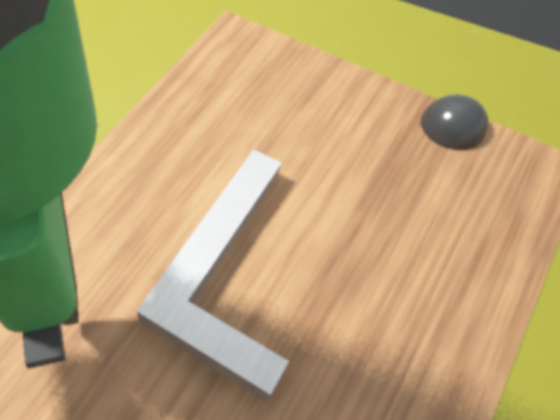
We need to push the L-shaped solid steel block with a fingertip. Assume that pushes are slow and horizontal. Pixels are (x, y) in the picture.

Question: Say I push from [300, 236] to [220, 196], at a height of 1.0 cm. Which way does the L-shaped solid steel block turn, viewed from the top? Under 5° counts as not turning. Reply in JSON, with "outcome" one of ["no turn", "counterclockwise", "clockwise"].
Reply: {"outcome": "counterclockwise"}
